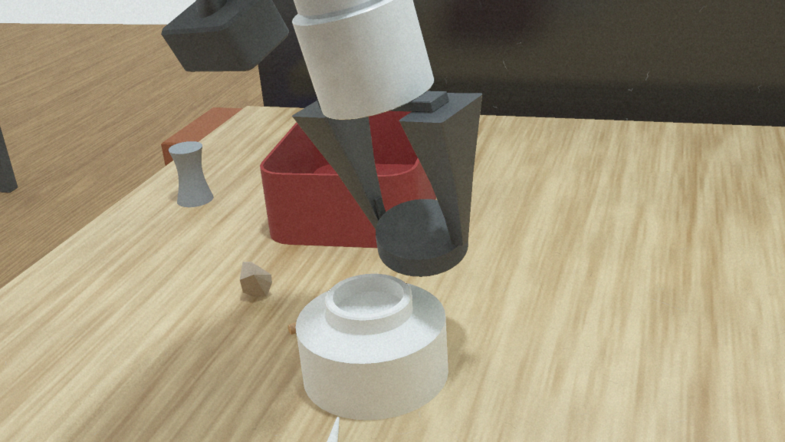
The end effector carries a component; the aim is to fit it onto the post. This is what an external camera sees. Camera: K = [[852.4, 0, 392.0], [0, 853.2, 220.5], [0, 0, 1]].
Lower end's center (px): (422, 245)
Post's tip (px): (368, 294)
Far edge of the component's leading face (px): (419, 216)
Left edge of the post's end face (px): (326, 297)
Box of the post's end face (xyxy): [326, 273, 409, 317]
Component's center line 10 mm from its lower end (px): (421, 232)
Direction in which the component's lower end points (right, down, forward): [0.09, 0.76, 0.64]
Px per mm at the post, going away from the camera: 0.9
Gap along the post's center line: 0.013 m
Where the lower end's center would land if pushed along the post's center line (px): (424, 264)
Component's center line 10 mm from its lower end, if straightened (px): (422, 230)
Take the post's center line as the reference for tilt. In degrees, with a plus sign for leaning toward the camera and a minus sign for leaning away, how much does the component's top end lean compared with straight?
+14°
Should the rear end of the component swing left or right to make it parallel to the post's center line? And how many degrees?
Right, 2°
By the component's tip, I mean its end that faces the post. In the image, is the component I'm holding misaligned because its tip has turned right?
Yes
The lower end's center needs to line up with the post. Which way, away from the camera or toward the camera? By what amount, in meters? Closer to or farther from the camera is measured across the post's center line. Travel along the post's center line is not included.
Toward, 0.030 m
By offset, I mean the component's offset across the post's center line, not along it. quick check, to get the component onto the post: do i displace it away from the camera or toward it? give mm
toward the camera, 30 mm
